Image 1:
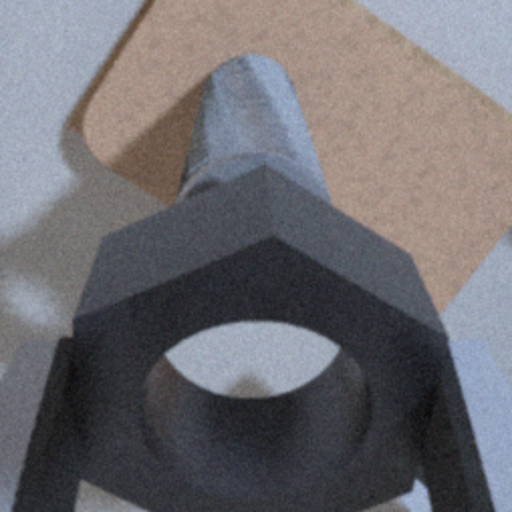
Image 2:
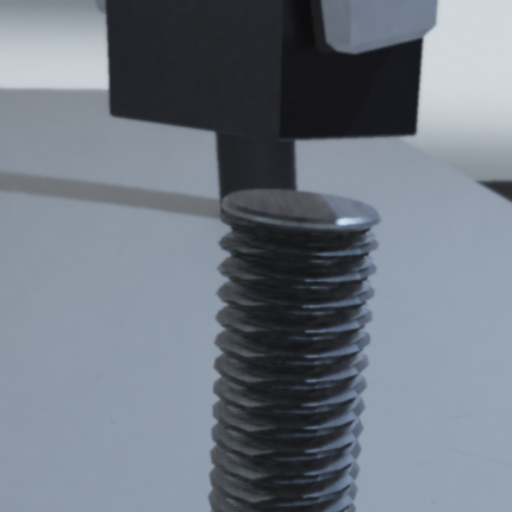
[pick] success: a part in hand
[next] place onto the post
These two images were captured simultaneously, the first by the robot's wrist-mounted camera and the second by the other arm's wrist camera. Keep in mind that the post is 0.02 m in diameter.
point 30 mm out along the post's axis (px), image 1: (256, 366)
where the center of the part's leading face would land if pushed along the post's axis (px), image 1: (250, 280)
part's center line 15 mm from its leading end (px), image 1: (254, 405)
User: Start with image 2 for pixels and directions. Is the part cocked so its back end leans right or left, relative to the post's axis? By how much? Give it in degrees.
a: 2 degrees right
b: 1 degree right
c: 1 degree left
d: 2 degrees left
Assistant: d
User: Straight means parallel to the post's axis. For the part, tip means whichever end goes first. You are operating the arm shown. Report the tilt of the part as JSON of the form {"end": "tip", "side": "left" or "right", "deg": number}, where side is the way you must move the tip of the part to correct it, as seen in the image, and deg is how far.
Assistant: {"end": "tip", "side": "left", "deg": 2}
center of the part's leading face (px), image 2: (264, 114)
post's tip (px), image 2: (302, 203)
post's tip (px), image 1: (252, 231)
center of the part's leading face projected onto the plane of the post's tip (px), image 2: (259, 205)
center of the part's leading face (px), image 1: (251, 321)
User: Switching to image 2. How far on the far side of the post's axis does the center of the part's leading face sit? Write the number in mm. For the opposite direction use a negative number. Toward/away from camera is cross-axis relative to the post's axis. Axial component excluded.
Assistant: -3.9
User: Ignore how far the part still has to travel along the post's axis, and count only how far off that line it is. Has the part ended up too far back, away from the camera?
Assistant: No
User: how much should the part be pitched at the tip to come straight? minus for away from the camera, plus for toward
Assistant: +2°
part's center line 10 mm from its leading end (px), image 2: (265, 24)
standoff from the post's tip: 10.6 mm
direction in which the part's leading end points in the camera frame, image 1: [-0.02, -0.23, 0.97]
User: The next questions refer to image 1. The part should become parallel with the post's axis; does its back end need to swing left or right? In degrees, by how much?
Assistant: left, 1 degree
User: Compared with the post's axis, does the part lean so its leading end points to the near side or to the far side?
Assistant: near side
